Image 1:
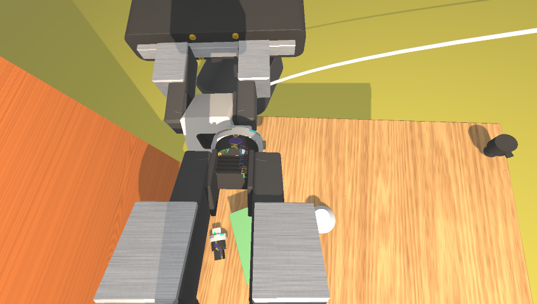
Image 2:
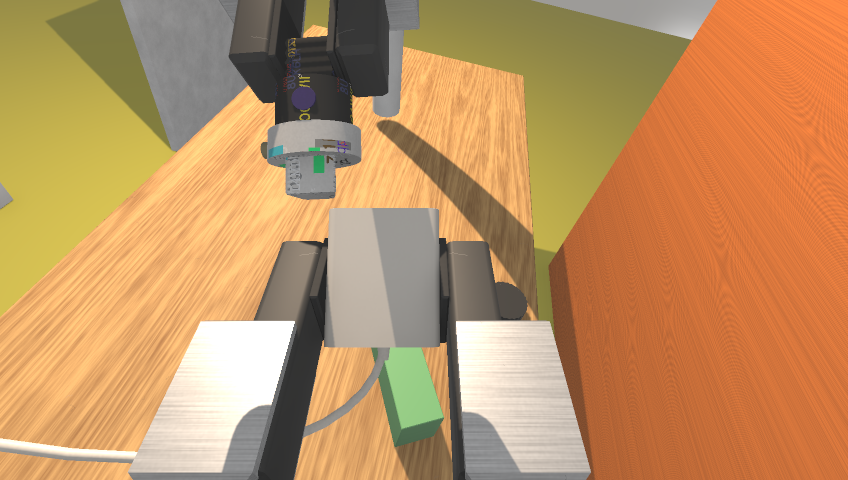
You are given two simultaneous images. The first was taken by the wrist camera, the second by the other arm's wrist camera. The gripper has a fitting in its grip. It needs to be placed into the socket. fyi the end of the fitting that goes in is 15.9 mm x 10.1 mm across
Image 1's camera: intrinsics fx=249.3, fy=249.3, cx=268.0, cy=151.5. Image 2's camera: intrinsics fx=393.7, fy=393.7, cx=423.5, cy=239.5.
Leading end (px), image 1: (239, 132)
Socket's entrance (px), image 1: (210, 141)
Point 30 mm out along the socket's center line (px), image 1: (201, 168)
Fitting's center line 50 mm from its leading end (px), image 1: (232, 179)
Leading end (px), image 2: (314, 196)
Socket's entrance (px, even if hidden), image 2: (385, 221)
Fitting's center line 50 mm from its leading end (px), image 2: (314, 49)
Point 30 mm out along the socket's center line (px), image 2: (387, 139)
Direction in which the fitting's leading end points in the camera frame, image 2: [0.04, 0.99, -0.11]
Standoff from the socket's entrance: 6 mm
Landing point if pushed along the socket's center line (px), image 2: (314, 214)
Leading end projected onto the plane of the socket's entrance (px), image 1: (240, 127)
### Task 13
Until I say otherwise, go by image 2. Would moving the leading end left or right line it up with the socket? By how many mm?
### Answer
Right, 23 mm
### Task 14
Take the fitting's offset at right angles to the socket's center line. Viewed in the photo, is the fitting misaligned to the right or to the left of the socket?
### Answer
Left
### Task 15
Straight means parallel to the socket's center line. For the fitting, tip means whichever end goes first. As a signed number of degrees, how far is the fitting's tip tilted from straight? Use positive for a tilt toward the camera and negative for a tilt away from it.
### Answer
-3°
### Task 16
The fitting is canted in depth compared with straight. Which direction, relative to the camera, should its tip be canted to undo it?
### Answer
Toward the camera
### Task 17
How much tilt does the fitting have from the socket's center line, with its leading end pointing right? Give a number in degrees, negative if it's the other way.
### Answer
3
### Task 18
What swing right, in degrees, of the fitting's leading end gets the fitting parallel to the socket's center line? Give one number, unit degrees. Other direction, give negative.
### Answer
-3
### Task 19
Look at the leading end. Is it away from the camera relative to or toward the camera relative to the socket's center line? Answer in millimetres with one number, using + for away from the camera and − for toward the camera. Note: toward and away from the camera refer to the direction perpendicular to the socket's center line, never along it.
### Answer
-6
